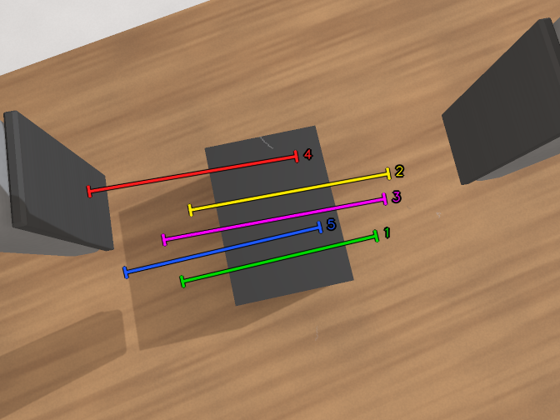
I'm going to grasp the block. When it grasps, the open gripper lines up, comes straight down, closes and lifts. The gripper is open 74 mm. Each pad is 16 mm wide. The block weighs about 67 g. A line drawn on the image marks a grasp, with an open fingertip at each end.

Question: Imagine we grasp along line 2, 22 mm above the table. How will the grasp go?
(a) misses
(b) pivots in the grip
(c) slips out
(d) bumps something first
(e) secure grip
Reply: e
